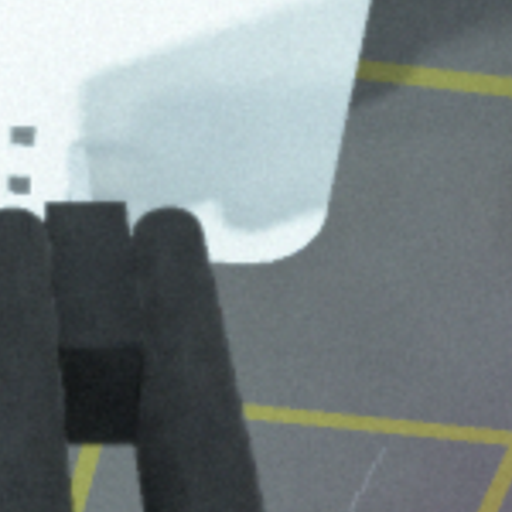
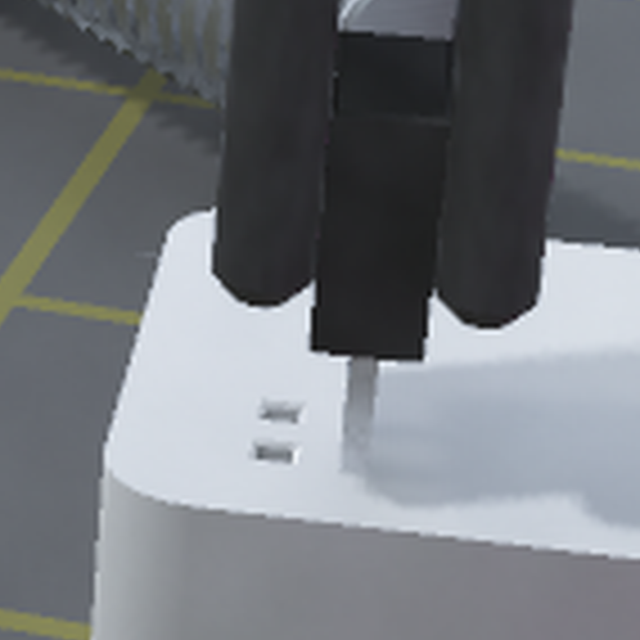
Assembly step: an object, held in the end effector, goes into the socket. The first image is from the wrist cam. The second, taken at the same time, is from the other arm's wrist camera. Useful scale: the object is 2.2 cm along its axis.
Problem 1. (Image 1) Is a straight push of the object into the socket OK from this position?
Not yet. Swing the object's back end 3 degrees toward the camera, pivoting on its tip. Shift the object 4 mm left and 2 mm toward the camera. Then slide it straight in.
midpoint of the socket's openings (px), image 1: (22, 163)
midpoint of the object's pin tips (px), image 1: (73, 177)
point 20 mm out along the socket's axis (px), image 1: (35, 347)
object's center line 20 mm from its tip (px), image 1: (94, 373)
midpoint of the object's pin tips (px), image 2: (354, 442)
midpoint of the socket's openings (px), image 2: (278, 431)
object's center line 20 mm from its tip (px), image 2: (389, 110)
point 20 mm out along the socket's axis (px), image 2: (310, 93)
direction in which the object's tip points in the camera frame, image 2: [-0.05, 0.90, 0.44]
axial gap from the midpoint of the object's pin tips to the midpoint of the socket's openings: 0 mm
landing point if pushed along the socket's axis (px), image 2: (354, 448)
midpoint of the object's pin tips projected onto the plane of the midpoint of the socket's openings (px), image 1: (73, 174)
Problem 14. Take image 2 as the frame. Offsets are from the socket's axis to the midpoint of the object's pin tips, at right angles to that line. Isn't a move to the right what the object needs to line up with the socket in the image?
No
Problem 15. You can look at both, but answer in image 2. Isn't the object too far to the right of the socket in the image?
Yes
